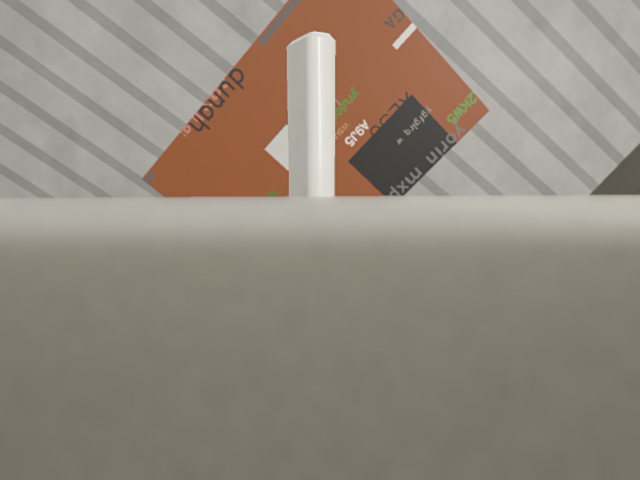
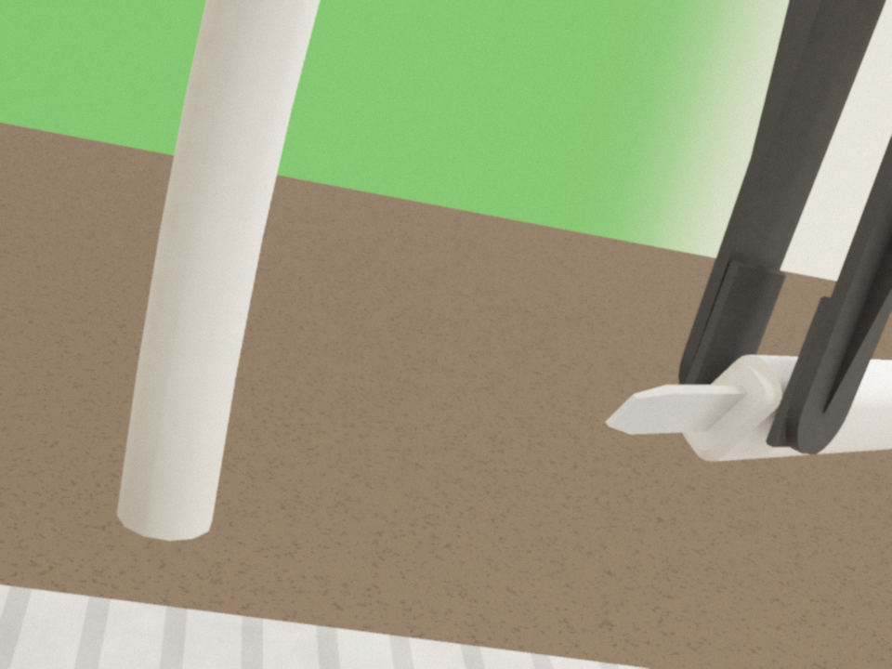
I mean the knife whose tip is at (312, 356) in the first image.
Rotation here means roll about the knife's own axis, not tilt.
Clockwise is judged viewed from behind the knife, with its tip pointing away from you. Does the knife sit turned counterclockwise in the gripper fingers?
Yes
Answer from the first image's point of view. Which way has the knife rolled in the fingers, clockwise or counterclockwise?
Counterclockwise
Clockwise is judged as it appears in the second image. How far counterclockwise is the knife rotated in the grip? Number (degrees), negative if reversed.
-28
